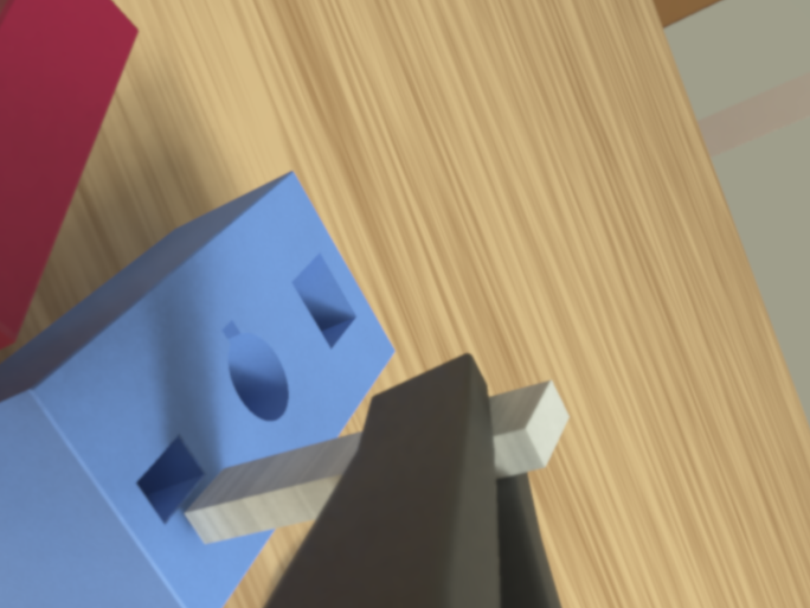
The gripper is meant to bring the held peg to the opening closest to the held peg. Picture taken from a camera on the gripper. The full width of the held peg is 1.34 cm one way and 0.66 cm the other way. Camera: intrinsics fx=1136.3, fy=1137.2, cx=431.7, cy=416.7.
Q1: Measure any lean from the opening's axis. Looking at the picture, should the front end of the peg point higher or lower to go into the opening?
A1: lower

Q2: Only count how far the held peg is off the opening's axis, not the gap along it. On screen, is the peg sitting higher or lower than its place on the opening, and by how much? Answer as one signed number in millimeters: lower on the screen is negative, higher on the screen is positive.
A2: -6.8 mm

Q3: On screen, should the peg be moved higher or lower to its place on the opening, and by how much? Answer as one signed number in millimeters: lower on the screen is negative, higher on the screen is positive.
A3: +6.8 mm

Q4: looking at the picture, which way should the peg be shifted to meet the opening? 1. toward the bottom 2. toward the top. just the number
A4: 2

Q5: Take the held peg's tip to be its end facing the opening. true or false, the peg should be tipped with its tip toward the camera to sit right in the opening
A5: true

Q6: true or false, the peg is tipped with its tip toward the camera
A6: false

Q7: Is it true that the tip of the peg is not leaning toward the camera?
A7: Yes

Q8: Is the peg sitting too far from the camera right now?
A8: Yes
